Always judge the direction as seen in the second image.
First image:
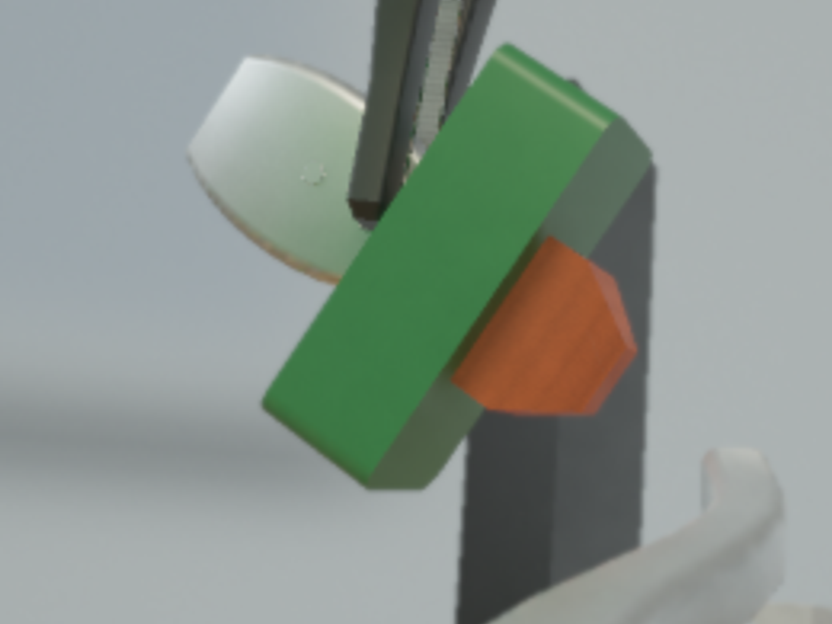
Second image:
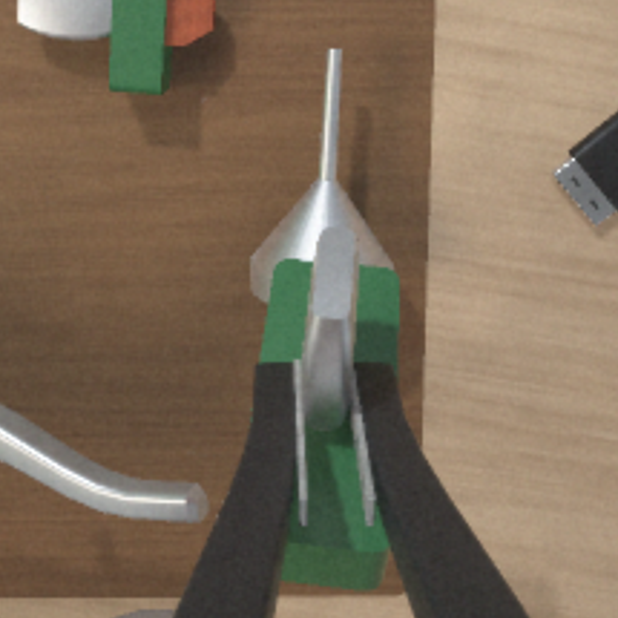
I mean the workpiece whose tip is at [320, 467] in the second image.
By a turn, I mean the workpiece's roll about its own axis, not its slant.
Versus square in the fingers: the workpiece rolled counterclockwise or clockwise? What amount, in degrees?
Clockwise, 7°
